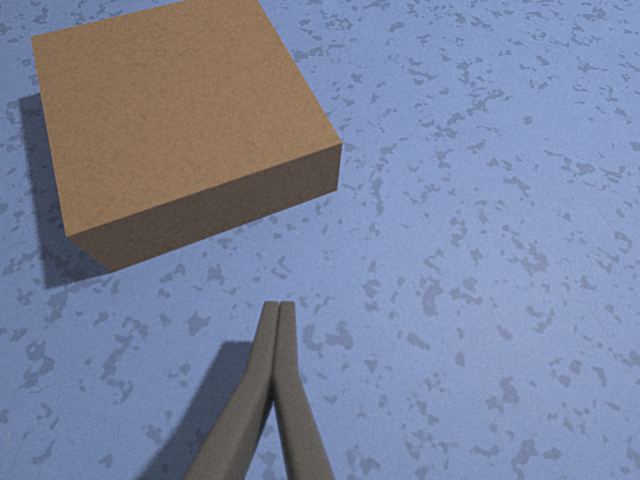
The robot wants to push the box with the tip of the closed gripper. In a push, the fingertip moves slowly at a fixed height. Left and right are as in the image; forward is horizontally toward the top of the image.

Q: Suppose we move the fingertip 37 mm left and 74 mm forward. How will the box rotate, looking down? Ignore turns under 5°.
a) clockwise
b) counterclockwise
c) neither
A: c
